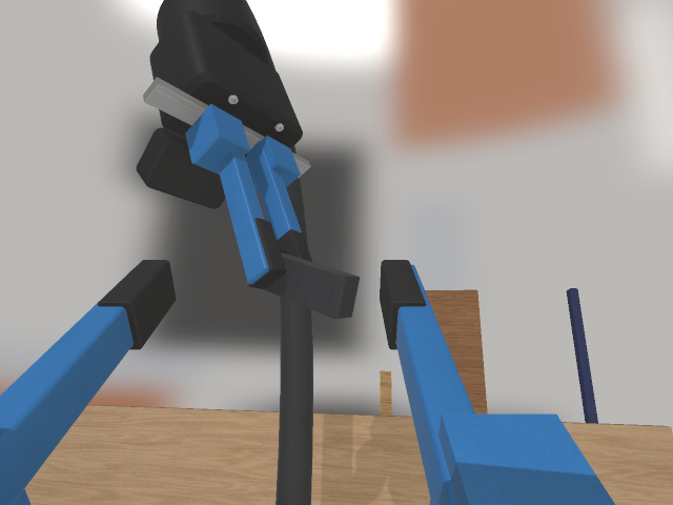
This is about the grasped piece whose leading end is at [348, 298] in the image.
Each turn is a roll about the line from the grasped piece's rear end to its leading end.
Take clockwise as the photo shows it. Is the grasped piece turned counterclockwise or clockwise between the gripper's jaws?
Counterclockwise
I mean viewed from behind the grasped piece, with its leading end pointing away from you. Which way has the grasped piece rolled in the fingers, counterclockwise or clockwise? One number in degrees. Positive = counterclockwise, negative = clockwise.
-8.1
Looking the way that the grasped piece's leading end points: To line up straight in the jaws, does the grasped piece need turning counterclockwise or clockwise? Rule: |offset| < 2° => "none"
Counterclockwise
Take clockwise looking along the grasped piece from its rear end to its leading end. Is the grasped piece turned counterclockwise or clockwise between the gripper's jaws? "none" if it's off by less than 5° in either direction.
Clockwise
